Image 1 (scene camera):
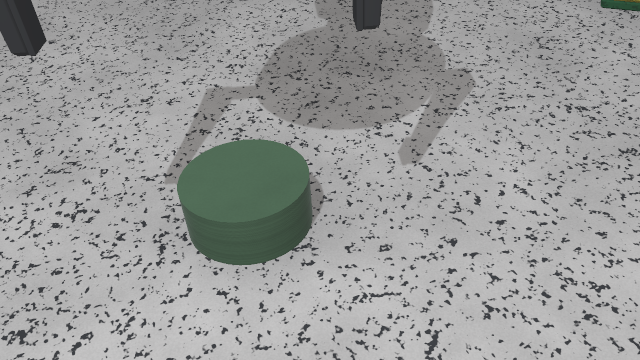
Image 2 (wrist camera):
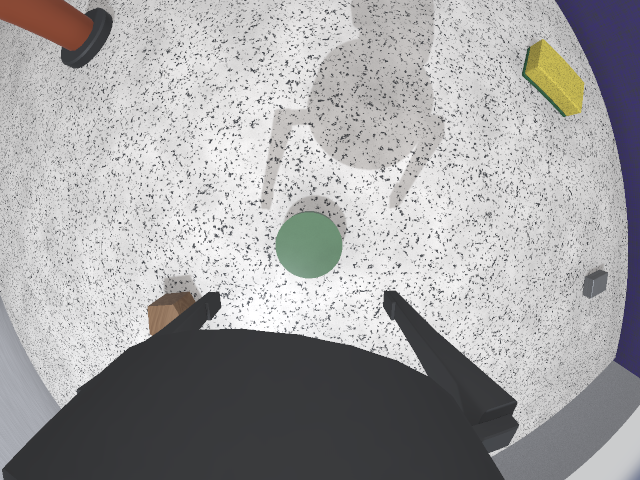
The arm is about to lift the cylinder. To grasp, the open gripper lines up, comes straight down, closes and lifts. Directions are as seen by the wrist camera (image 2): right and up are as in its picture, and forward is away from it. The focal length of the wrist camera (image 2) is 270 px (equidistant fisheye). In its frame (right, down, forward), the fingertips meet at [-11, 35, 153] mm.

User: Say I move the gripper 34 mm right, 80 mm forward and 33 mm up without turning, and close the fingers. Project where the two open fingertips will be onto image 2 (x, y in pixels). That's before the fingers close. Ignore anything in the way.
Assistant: [289, 243] and [399, 241]

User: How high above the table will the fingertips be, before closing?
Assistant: 12 mm

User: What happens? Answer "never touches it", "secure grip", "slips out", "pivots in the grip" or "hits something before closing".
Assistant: hits something before closing

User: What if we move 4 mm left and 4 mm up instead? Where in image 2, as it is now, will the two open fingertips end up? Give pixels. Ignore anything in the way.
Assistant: [214, 292] and [376, 292]

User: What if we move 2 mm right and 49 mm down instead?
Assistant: [230, 372] and [382, 372]
